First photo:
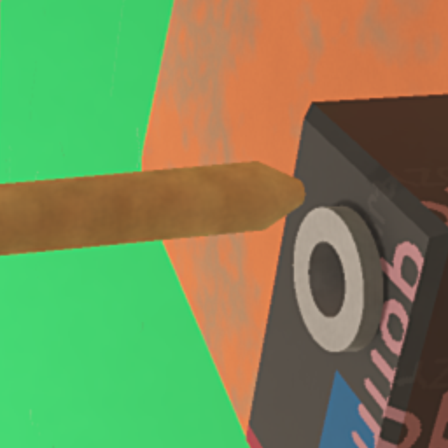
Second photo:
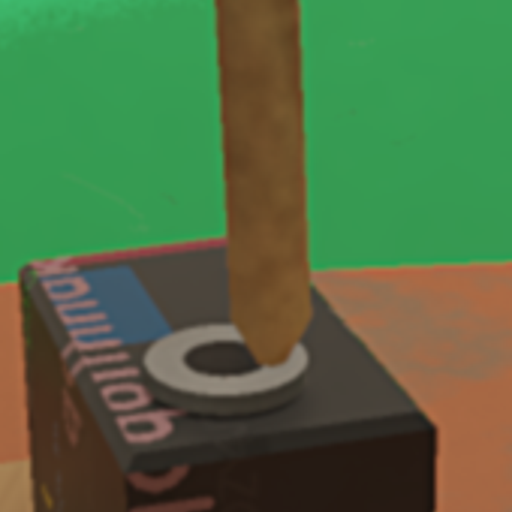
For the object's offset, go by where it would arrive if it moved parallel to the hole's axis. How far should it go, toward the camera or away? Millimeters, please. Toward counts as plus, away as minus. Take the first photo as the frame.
-4 mm
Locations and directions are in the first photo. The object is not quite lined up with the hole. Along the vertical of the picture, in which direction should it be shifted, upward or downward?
Downward
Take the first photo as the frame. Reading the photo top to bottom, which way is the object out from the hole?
Toward the top
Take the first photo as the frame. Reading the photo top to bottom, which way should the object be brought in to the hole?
Toward the bottom
